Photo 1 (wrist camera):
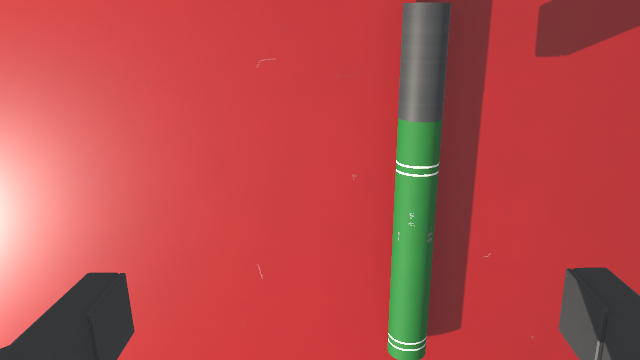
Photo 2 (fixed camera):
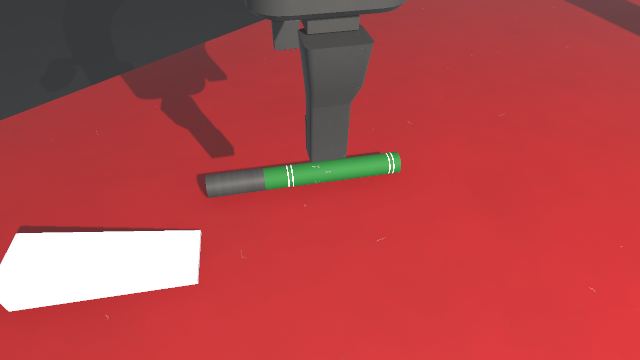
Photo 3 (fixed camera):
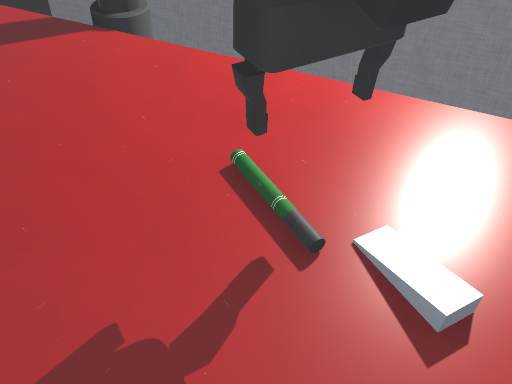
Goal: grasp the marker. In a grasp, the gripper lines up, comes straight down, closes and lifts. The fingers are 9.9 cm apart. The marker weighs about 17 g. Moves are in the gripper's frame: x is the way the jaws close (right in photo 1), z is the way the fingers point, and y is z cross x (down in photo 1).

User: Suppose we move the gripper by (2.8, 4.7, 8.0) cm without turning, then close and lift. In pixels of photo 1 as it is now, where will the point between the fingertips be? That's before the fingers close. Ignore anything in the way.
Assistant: (412, 299)

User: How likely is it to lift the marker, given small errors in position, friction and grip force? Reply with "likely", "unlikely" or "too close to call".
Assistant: too close to call

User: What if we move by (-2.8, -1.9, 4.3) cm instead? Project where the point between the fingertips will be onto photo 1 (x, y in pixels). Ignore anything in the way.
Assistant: (245, 171)

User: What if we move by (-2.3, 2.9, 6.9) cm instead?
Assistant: (281, 273)
